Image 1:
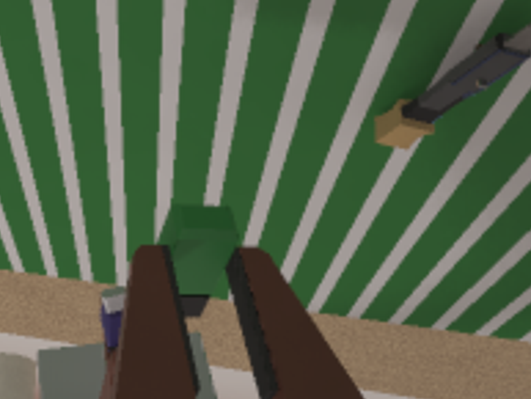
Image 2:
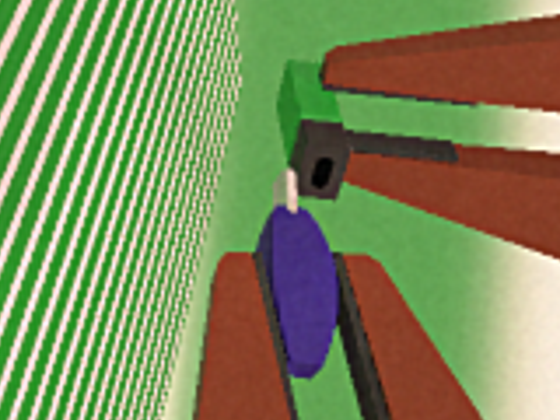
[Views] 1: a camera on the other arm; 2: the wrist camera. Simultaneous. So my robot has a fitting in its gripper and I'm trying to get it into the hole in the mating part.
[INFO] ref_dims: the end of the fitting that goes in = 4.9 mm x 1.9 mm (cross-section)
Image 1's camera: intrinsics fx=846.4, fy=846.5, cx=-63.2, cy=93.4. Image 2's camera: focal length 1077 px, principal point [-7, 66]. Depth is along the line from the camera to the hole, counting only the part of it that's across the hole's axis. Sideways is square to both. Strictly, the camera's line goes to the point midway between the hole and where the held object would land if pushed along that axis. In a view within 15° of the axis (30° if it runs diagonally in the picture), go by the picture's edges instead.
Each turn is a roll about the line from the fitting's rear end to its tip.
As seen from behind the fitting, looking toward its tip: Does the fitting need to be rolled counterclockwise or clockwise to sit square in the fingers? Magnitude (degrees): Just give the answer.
6 deg counterclockwise

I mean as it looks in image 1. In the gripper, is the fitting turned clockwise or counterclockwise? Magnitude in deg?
6 deg counterclockwise

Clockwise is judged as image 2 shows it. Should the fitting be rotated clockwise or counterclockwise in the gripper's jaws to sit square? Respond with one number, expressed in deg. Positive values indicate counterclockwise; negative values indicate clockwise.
+6
